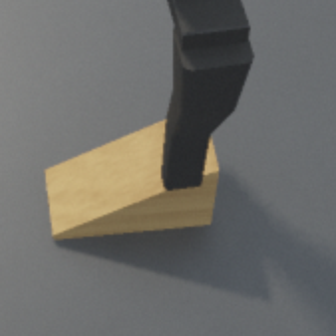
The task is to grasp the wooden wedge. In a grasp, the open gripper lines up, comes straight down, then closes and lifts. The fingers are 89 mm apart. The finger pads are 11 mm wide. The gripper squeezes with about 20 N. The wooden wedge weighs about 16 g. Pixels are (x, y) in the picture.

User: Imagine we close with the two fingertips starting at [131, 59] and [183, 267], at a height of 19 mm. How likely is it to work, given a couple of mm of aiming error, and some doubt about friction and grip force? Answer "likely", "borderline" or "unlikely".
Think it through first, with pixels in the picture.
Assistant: Way in: clear.
The fingers overlap it by 7 mm from their tips.
Width at the pads: 27 mm
Once gripped, the pads press on it head-on.
Weight: about 16 g
Center of mass: [149, 179], 3 mm horizontally from the middle of where it's gripped
The pads can hold that.
Answer: likely
